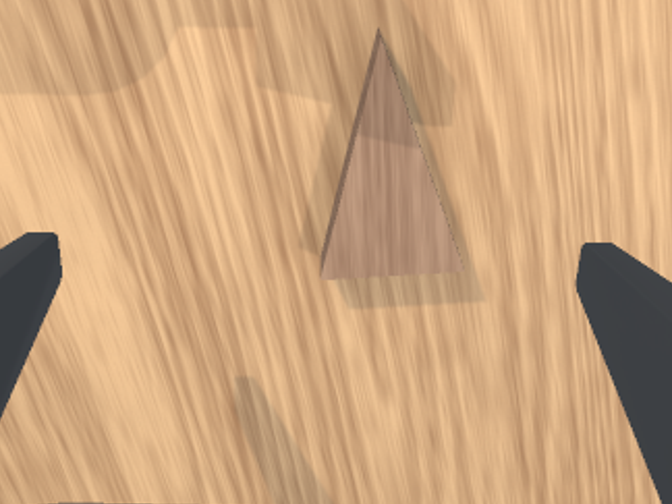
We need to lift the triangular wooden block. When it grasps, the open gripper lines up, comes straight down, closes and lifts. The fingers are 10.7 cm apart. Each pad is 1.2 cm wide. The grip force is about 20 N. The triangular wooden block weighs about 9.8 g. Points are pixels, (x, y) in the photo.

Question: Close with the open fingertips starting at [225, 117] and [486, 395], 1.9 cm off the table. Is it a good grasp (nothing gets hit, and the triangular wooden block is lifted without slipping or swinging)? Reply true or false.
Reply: false
